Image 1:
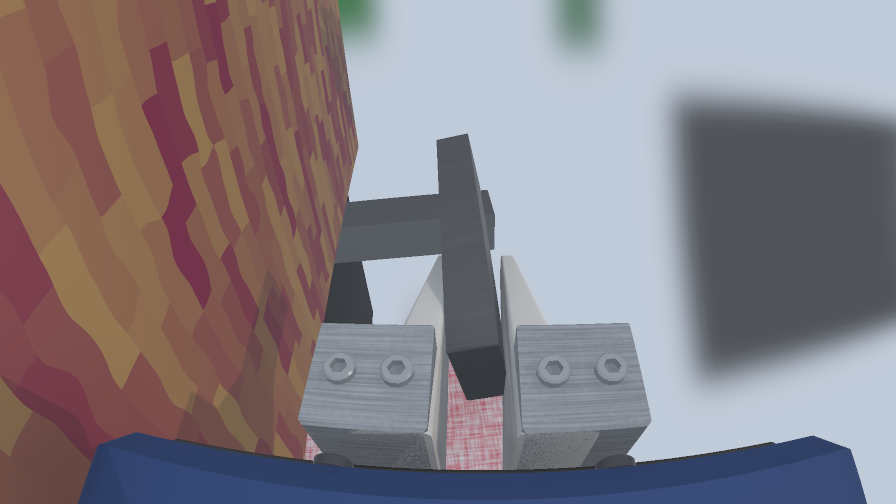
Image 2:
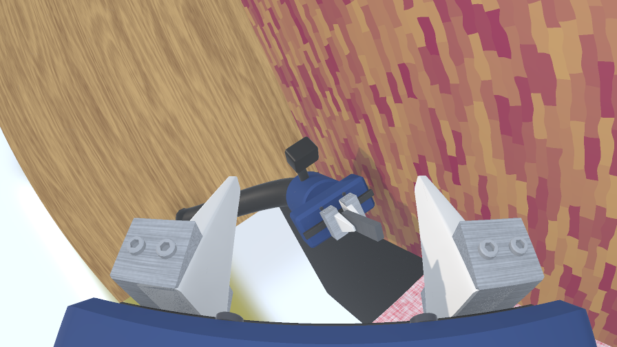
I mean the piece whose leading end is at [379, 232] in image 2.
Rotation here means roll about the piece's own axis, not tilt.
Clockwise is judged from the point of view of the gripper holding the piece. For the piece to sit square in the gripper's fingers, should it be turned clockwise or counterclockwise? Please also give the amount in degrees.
Clockwise, 10 degrees
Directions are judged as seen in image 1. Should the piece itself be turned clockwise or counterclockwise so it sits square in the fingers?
Clockwise
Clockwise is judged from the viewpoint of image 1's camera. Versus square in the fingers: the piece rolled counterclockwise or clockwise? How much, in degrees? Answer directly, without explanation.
Counterclockwise, 10 degrees
